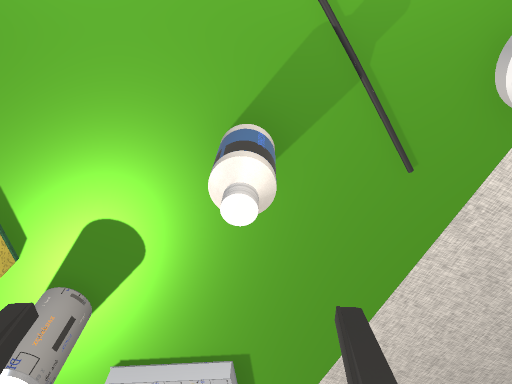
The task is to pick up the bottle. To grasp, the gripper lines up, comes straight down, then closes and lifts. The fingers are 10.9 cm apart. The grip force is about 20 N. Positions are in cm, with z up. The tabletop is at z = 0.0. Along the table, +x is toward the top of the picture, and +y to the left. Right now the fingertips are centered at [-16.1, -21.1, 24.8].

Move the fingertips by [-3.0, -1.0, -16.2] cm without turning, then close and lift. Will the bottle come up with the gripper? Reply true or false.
true
